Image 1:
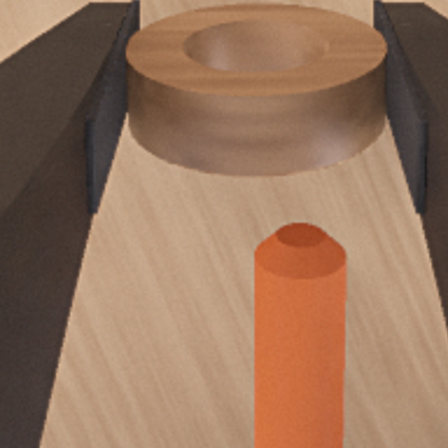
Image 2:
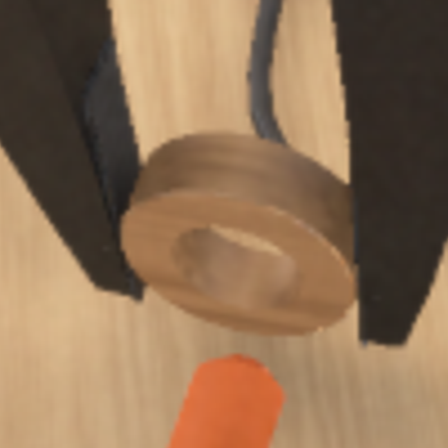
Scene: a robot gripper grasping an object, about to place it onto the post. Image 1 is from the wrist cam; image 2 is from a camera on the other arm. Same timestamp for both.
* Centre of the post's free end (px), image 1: [300, 234]
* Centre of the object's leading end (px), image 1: [257, 118]
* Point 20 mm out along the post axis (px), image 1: [302, 28]
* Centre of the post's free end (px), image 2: [245, 369]
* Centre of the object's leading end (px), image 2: [237, 269]
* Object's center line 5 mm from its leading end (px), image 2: [250, 228]
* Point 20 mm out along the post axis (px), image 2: [300, 204]
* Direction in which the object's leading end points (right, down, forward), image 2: [-0.20, 0.87, -0.46]
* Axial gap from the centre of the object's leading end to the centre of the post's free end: 11.2 mm
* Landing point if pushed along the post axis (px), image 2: [204, 364]
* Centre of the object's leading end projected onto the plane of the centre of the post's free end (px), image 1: [257, 231]
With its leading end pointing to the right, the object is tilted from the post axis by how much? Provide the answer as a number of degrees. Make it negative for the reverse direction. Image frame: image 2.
1
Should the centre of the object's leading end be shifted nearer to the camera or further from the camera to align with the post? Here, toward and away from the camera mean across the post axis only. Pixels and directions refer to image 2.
Nearer
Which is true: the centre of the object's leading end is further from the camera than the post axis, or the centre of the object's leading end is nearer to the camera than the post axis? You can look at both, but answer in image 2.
Further
